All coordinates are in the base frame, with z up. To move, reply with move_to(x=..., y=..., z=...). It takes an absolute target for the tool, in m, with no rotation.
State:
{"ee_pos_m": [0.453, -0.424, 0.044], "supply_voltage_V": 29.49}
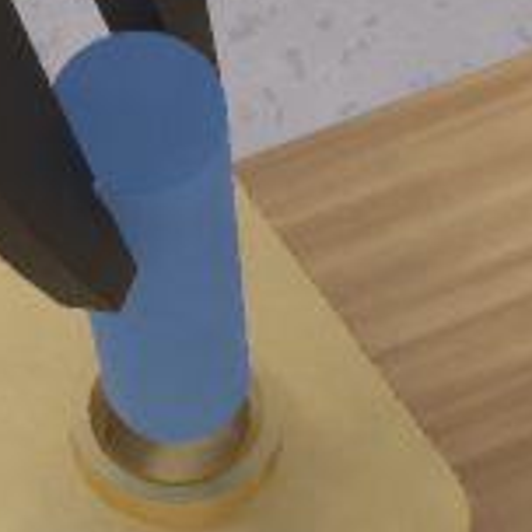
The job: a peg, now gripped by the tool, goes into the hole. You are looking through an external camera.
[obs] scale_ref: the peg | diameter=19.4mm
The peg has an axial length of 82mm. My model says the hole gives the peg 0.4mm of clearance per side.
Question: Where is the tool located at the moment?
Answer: [0.453, -0.424, 0.044]

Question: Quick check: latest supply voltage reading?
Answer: 29.49 V

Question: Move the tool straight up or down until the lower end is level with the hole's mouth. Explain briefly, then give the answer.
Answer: Now at [0.453, -0.424, 0.044]
Move by [0.000, 0.000, -0.010]
x: 0.453 + 0.000 = 0.453
y: -0.424 + 0.000 = -0.424
z: 0.044 - 0.010 = 0.034
=> move_to(x=0.453, y=-0.424, z=0.034)

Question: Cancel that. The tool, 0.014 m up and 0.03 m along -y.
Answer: move_to(x=0.453, y=-0.454, z=0.058)
